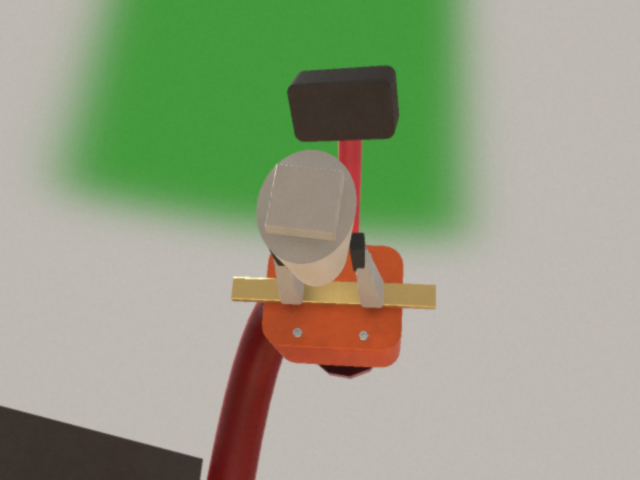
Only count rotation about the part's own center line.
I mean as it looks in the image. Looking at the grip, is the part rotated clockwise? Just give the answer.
yes
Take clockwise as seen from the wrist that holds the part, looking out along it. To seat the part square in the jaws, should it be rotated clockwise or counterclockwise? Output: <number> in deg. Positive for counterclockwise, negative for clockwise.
-5
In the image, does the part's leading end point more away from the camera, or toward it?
toward
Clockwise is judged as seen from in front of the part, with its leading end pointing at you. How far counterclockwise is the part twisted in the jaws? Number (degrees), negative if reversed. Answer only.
-5
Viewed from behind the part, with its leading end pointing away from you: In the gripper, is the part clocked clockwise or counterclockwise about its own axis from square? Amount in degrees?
counterclockwise, 5°
